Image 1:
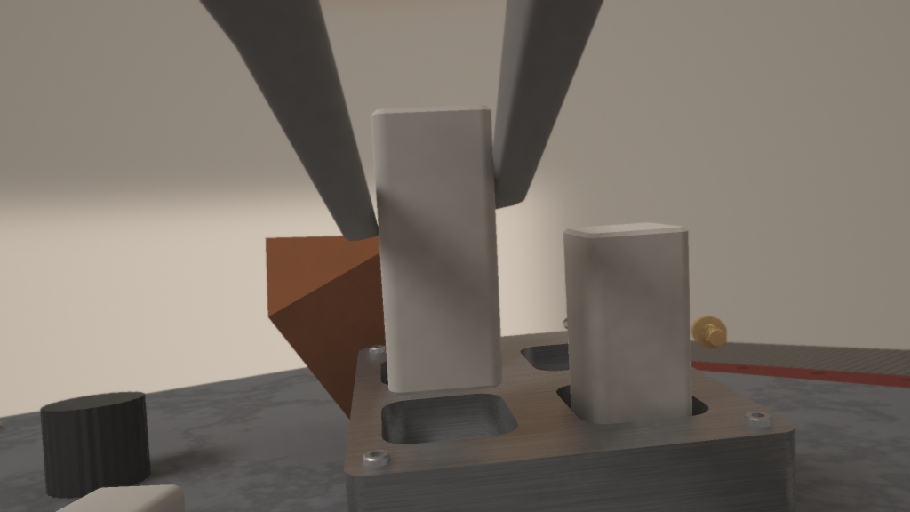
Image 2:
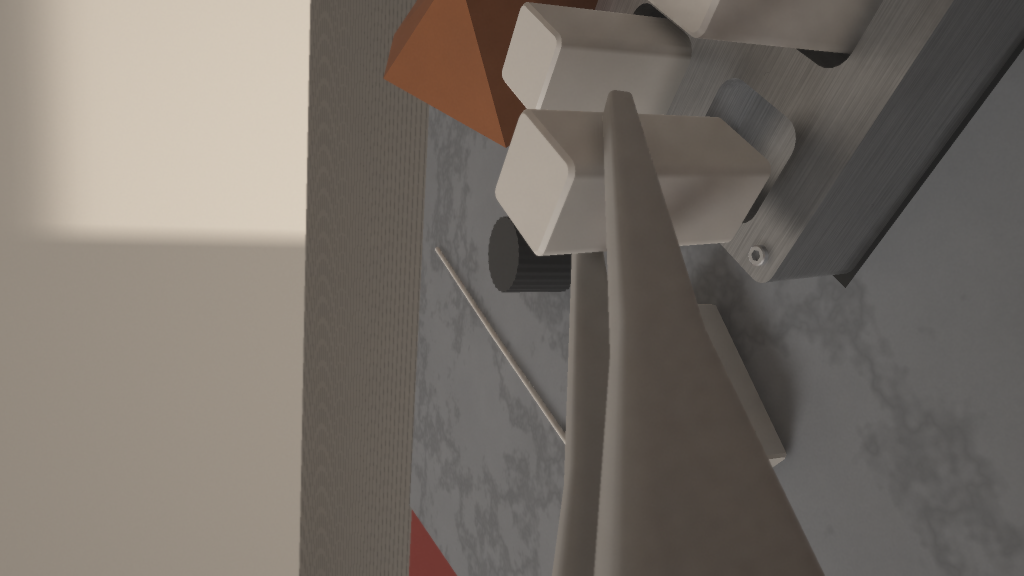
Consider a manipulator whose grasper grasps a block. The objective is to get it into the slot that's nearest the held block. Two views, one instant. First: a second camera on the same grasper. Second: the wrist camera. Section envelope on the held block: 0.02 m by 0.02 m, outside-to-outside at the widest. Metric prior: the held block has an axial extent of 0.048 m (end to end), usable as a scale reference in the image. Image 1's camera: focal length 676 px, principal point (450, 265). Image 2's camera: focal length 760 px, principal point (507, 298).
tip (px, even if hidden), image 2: (723, 179)
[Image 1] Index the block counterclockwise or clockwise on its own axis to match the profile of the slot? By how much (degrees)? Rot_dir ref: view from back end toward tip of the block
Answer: 0°
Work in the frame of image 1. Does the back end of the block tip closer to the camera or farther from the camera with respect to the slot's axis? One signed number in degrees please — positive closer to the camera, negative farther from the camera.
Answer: 1
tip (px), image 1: (442, 377)
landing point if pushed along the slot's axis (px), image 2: (760, 179)
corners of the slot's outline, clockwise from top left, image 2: (728, 68), (804, 132), (744, 233), (679, 167)
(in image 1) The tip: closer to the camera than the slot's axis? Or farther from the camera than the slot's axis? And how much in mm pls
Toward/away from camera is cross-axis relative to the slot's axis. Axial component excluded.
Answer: closer, 9.4 mm
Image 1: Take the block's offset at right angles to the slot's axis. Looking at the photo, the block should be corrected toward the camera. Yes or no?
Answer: No
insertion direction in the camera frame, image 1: [0.06, 0.99, 0.11]
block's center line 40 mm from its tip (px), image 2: (566, 182)
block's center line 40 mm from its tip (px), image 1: (430, 159)
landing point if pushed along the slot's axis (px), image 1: (446, 433)
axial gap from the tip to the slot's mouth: 10.9 mm
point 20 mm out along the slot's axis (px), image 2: (667, 150)
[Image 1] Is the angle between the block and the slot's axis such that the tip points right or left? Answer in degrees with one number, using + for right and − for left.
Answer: -1
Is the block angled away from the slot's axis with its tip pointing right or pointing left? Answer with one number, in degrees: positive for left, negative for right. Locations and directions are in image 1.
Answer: 1
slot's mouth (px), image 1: (446, 416)
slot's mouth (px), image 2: (736, 151)
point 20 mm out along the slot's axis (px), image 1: (439, 318)
